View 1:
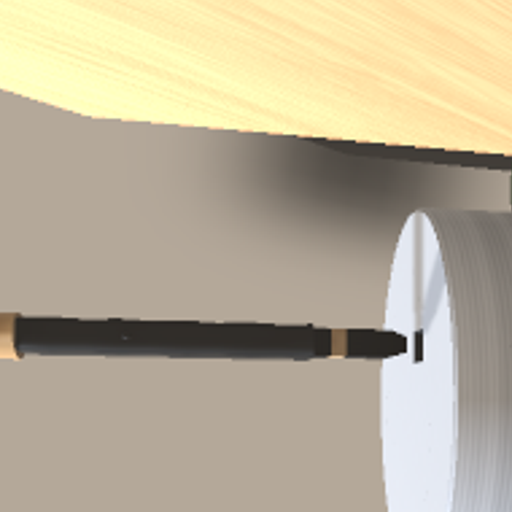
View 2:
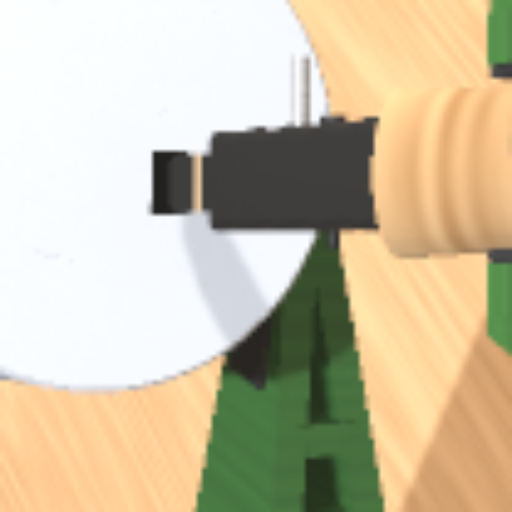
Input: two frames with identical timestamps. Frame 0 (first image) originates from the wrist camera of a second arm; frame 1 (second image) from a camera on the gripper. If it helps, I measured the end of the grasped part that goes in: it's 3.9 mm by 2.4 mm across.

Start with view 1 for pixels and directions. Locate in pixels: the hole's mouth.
(418,346)
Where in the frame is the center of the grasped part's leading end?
(404,345)
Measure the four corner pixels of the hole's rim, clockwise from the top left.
(413,332), (423,328), (423,361), (413,363)
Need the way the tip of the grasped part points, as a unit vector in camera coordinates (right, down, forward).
[0.96, 0.01, 0.27]
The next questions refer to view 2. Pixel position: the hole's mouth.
(171,183)
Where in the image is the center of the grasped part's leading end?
(178,184)
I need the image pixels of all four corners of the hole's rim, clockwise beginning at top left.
(151,151), (190,152), (190,215), (151,215)
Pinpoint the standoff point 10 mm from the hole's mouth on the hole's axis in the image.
(229,181)
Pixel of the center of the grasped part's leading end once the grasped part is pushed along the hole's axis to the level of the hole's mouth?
(172,184)
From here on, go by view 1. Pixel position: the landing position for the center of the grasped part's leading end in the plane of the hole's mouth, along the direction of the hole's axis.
(418,345)
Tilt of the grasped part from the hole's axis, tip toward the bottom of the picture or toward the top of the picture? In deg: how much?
down, 0.3 deg
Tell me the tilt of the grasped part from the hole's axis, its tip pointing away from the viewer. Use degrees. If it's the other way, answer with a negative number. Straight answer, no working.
-0.3
